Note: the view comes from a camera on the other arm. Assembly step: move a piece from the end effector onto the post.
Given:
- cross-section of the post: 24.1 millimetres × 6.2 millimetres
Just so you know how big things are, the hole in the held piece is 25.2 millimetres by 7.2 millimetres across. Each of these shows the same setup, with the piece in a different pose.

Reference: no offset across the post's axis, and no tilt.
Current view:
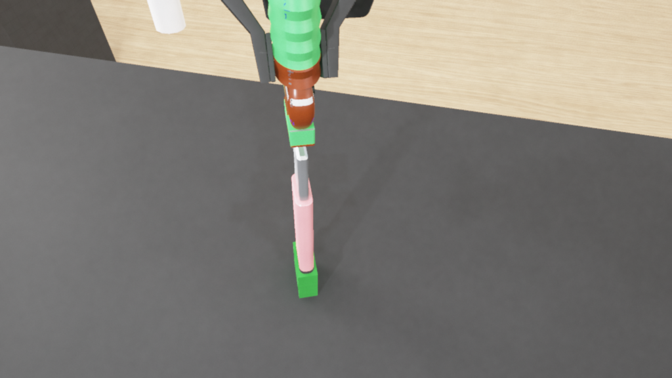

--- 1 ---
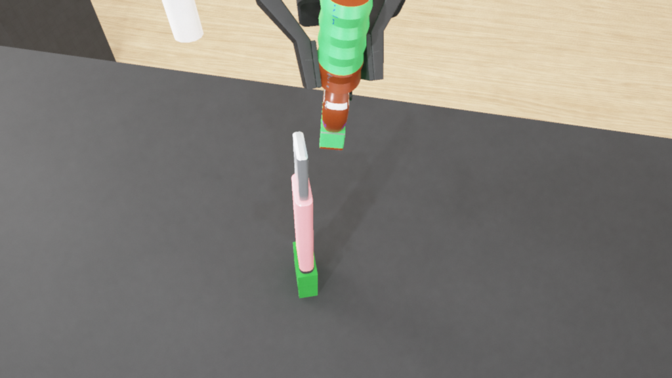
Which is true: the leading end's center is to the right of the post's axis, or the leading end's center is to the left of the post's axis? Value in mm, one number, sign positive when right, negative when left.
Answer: 18.2
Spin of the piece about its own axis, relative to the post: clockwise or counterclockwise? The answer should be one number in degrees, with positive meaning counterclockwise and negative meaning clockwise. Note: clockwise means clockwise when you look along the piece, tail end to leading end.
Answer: -12

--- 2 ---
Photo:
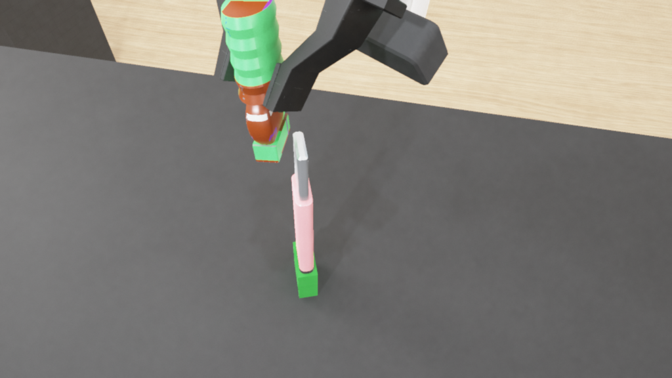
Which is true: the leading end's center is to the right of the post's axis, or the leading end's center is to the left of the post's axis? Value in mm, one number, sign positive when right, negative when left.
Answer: -14.8
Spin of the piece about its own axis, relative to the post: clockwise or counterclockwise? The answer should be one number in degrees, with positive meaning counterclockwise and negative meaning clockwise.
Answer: -18

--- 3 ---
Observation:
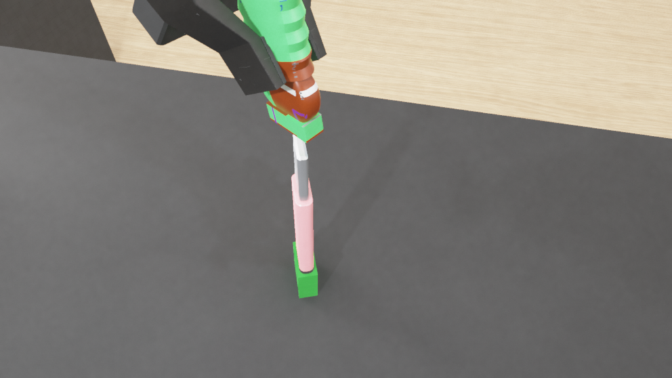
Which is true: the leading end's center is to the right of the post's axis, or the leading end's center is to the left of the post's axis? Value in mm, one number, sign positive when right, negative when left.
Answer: -1.5
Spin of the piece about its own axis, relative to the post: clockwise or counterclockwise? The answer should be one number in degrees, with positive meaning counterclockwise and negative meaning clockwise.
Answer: 34

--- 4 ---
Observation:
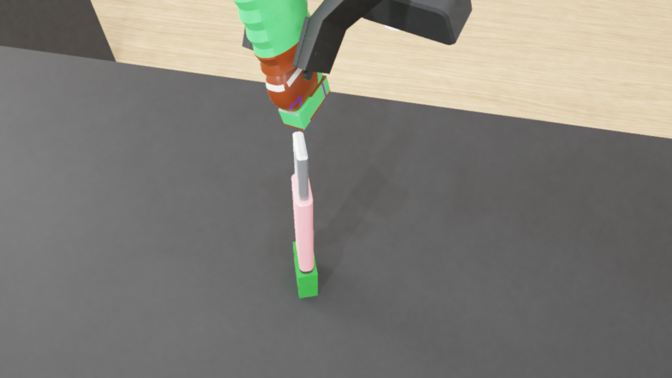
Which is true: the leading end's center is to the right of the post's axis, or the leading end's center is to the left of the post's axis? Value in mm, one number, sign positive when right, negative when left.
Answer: 5.1
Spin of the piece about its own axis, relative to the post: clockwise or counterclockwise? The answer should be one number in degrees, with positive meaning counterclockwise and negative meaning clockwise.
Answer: -39
